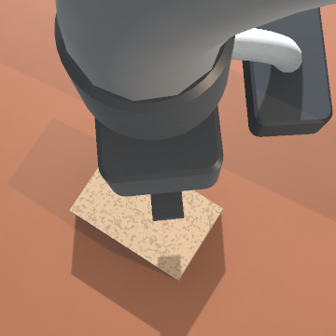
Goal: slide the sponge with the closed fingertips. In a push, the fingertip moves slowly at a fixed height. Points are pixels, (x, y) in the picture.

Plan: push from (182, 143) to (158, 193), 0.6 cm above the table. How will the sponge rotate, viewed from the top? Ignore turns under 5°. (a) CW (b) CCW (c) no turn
c

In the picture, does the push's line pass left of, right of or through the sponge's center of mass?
Through it

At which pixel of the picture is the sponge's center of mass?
(147, 211)
